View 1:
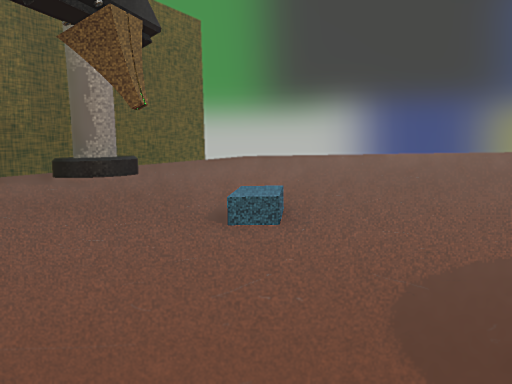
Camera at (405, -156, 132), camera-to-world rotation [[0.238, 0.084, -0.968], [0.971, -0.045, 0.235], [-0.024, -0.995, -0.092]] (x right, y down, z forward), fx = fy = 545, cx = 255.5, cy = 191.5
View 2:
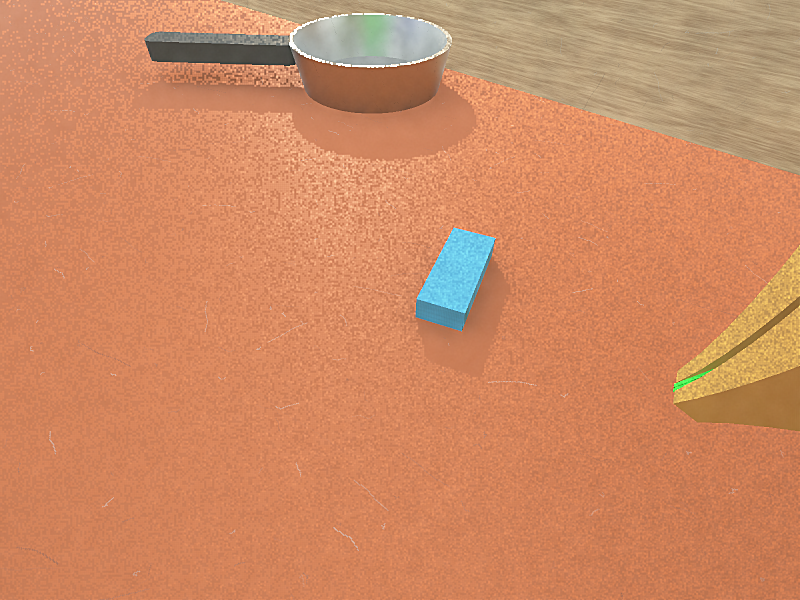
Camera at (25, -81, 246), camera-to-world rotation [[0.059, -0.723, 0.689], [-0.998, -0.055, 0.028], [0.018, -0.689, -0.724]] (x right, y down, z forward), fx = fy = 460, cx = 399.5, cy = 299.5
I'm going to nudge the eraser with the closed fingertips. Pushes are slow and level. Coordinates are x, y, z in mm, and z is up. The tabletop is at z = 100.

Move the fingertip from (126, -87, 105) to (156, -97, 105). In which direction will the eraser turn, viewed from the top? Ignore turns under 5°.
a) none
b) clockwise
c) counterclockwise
a
